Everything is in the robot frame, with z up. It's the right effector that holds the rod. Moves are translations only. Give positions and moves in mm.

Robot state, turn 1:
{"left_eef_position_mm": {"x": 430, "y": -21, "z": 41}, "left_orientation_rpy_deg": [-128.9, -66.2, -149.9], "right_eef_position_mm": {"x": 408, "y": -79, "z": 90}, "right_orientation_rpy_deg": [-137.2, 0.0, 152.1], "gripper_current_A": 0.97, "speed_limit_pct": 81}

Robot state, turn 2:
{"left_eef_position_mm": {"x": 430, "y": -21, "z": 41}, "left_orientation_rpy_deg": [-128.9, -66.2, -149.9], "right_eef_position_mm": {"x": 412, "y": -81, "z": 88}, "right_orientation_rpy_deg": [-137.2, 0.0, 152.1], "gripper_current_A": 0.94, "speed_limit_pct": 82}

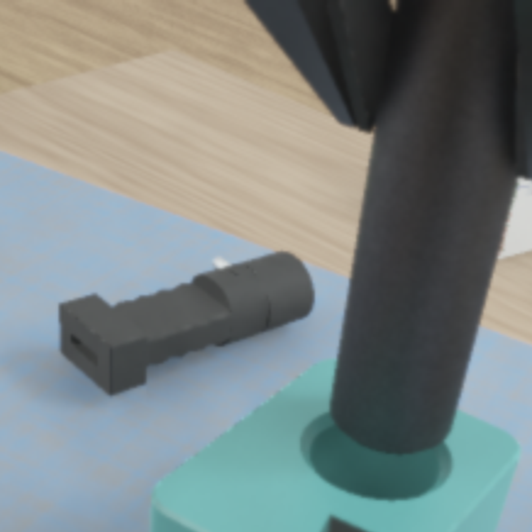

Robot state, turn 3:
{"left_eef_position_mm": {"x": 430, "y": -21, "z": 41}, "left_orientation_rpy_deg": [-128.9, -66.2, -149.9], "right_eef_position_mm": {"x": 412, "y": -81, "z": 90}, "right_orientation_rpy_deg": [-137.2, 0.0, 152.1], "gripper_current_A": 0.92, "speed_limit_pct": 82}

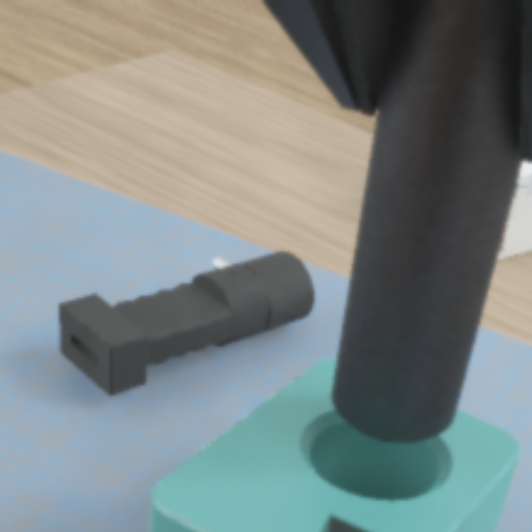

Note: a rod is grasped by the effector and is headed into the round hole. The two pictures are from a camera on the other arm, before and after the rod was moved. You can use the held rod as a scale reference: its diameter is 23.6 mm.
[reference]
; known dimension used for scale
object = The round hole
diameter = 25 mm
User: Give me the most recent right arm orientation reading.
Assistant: [-137.2, 0.0, 152.1]
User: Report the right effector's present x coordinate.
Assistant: 412
